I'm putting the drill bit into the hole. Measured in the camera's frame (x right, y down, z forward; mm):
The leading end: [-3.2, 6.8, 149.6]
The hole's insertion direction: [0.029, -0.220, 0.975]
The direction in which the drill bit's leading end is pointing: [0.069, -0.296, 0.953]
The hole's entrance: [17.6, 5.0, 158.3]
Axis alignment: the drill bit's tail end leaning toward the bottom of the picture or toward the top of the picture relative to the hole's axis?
Down
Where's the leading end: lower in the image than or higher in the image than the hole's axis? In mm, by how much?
Higher, 0.1 mm
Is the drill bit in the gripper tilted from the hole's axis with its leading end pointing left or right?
Right
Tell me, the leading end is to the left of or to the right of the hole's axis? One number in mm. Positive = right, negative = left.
-20.6
